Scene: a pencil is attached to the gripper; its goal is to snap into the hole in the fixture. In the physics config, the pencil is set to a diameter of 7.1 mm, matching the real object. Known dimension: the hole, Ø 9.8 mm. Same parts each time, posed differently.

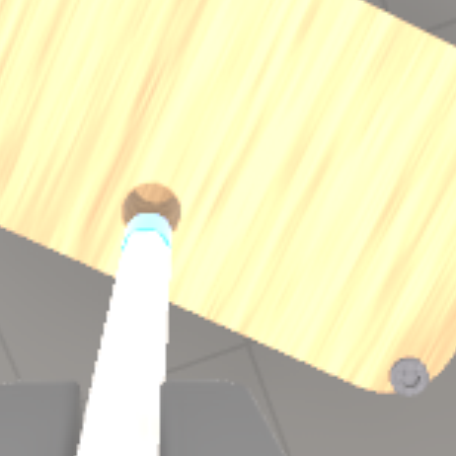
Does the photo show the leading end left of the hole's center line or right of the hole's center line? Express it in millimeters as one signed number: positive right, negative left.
0.0
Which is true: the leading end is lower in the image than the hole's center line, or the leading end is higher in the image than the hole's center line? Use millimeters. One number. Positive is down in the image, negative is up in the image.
0.0
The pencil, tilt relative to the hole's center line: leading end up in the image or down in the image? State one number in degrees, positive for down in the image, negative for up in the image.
0
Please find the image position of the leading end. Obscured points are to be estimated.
[148, 234]
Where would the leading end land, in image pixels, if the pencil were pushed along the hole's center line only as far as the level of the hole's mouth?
[151, 212]
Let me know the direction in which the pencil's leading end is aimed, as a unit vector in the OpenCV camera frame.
[-0.02, -0.30, 0.96]

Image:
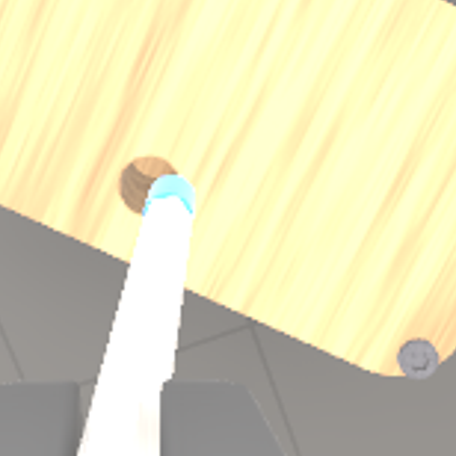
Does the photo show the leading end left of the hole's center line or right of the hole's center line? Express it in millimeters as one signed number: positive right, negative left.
3.9
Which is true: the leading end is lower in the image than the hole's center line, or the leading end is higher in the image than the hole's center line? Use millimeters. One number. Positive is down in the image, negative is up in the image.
-0.5
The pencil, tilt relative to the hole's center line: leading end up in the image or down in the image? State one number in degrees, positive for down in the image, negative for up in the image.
-3
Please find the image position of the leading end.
[172, 196]
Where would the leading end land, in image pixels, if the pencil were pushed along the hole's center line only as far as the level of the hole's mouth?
[173, 183]
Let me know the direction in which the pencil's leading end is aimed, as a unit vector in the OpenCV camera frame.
[0.02, -0.36, 0.93]

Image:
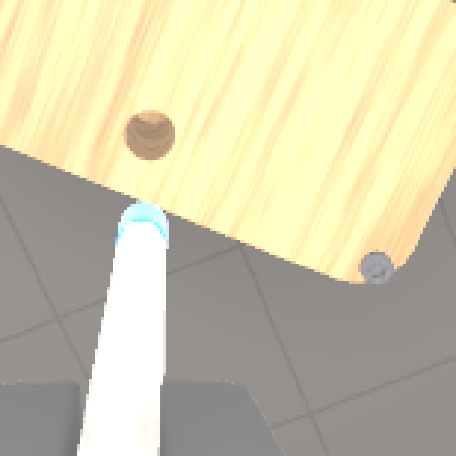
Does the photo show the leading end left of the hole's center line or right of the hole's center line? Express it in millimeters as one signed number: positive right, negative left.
0.2
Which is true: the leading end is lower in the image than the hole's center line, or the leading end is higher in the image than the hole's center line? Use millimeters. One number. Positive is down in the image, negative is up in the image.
2.2
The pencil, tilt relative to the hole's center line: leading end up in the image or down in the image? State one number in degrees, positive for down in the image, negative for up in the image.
4
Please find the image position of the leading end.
[144, 224]
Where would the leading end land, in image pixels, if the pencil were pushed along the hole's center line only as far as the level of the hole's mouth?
[151, 147]
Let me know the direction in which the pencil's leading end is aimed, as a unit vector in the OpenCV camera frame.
[-0.03, -0.31, 0.95]
